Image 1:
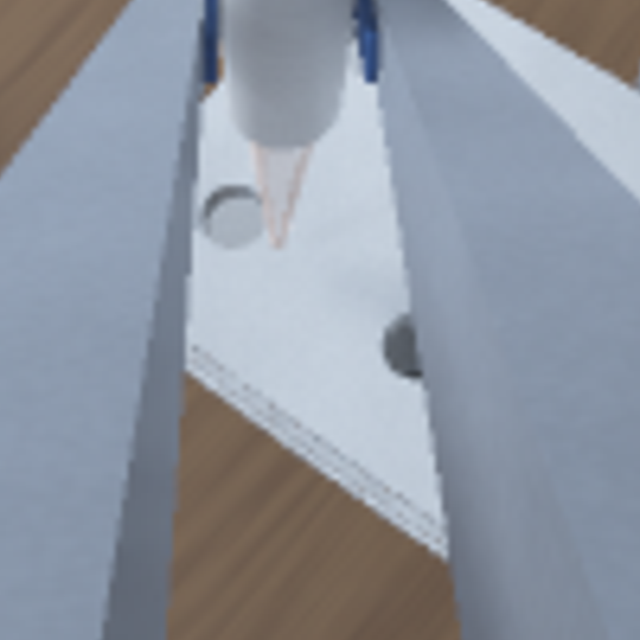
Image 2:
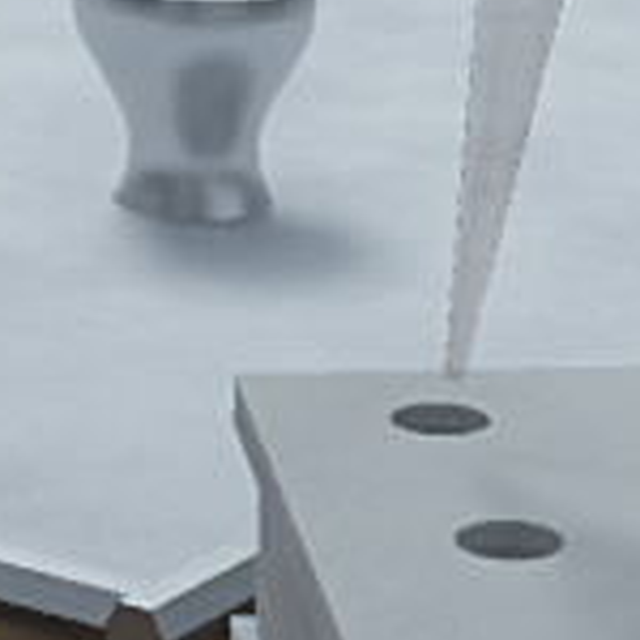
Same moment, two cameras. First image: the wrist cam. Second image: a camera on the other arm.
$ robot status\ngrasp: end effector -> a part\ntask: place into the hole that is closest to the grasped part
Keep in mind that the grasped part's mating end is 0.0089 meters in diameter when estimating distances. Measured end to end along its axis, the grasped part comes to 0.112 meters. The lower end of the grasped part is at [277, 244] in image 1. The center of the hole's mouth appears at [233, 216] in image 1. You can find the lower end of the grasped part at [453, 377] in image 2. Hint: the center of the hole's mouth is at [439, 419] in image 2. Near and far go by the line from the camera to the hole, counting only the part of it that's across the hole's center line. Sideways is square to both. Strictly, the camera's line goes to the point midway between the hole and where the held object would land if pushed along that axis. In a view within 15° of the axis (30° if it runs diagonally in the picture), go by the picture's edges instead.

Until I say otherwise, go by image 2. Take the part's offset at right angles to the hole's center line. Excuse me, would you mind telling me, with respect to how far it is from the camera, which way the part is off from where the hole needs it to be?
Too near the camera
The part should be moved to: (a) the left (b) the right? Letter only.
a
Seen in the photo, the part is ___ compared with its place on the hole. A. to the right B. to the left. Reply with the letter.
A
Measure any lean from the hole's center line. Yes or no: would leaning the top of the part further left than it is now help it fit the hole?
yes
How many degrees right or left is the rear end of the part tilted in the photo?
7° right.
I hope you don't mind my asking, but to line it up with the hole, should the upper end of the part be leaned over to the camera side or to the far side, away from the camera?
Far side
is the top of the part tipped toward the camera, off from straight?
yes
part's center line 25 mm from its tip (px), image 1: [280, 175]
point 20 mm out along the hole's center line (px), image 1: [207, 163]
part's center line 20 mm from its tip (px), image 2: [488, 173]
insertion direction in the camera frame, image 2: [-0.09, 0.94, 0.34]
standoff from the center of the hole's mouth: 7.6 mm
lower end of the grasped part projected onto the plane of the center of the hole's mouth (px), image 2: [450, 455]
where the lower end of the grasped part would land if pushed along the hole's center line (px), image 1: [285, 261]
